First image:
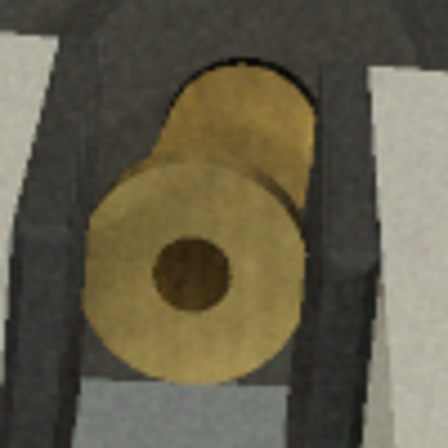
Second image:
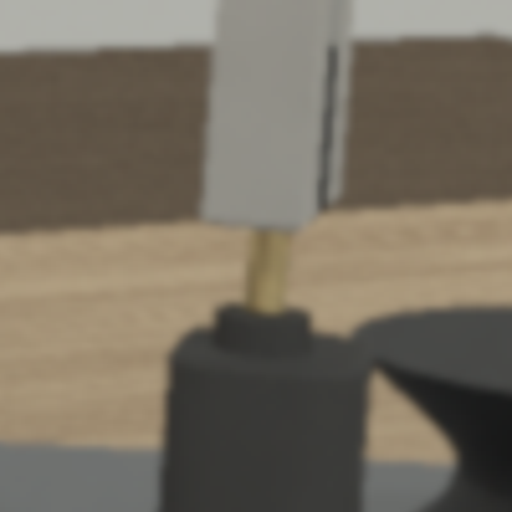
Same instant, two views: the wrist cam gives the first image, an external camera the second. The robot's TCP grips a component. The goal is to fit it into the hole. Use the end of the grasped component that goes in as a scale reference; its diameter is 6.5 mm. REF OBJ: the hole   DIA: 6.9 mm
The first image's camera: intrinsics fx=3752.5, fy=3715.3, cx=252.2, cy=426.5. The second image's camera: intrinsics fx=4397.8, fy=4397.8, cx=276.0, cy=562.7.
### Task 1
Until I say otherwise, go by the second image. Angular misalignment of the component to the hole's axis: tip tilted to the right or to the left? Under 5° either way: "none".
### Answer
none

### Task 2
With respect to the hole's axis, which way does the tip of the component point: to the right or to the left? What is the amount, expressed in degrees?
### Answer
left, 1.2°

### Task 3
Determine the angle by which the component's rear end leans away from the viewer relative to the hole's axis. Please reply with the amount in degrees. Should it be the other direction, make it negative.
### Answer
4.4

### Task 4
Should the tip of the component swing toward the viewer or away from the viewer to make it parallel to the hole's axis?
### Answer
away
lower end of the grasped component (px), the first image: [242, 138]
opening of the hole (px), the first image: [243, 135]
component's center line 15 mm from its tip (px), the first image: [206, 235]
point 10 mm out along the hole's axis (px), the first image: [240, 201]
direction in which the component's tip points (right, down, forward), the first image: [0.09, -0.33, 0.94]
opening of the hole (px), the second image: [263, 311]
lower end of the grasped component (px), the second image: [263, 308]
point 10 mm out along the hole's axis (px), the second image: [268, 247]
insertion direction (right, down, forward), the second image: [-0.07, 0.97, 0.23]
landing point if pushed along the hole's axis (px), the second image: [263, 311]
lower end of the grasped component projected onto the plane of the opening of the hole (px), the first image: [242, 136]
